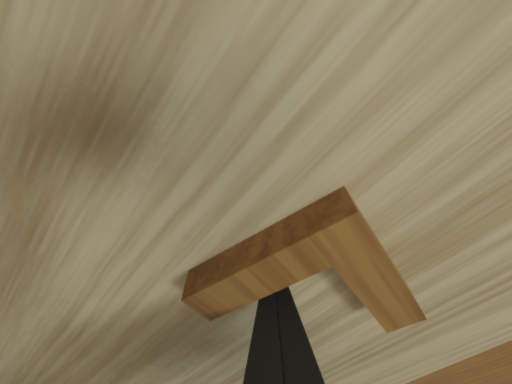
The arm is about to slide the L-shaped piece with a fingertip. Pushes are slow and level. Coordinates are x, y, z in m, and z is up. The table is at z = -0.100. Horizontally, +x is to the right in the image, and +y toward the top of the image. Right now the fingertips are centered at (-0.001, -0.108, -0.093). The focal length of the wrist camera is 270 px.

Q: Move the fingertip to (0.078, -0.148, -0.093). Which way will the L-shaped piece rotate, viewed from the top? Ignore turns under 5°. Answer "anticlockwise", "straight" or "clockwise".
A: straight
